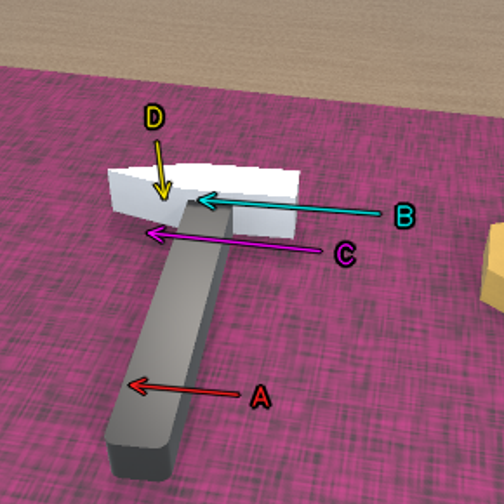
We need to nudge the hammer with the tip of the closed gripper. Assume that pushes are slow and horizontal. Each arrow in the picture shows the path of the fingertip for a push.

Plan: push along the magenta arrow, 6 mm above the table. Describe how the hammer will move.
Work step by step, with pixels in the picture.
The push goes from (320, 251) to (148, 233).
In the picture, it goes mostly left.
The center of mass is at (217, 208). Projected to the push's height, it's at (218, 218).
The push's line passes below the center of mass.
Pushing left, below the center of mass, turns it clockwise.
Answer: It slides, and turns clockwise by about 55° (seen from above).
